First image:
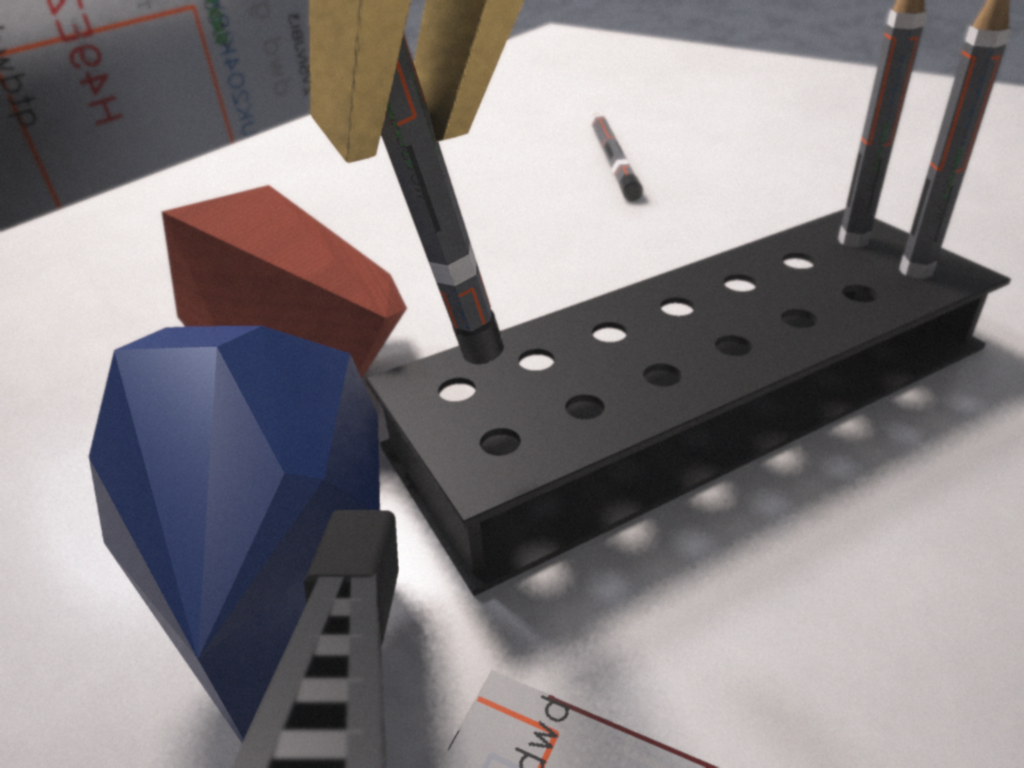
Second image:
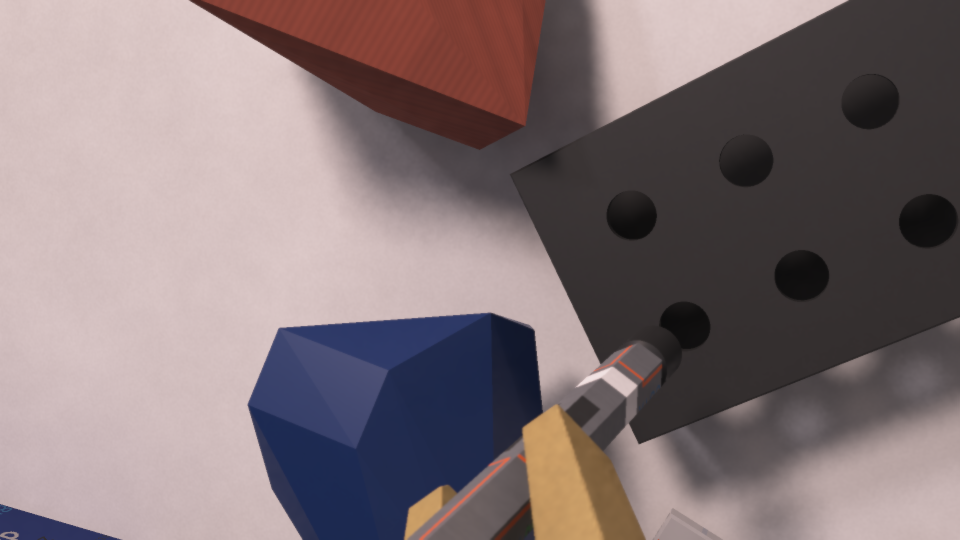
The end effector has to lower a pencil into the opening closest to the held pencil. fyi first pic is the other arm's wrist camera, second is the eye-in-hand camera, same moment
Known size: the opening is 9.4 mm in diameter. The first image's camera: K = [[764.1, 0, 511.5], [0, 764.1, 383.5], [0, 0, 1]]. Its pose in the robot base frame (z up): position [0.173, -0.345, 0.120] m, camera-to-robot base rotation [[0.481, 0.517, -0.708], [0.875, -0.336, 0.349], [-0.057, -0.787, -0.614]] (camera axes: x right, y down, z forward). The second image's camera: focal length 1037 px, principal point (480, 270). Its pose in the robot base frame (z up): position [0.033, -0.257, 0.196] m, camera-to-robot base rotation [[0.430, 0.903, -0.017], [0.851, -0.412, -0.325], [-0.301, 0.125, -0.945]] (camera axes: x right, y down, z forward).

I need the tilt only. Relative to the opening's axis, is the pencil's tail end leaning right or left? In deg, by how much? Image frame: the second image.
10° left
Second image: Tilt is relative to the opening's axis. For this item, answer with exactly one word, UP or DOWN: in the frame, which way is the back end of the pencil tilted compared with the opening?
DOWN
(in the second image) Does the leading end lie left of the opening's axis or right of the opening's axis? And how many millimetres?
2 mm left
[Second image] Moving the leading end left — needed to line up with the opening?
no
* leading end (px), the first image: (484, 352)
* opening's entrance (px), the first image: (500, 441)
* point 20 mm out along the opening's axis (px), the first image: (493, 371)
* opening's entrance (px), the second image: (684, 326)
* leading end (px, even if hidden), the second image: (657, 349)
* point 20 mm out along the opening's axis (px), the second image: (670, 347)
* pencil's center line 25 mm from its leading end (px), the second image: (603, 403)
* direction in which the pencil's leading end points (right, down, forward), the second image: [0.46, -0.24, 0.86]
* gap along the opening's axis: 25 mm
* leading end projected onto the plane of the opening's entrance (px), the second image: (675, 323)
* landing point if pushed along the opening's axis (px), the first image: (493, 440)
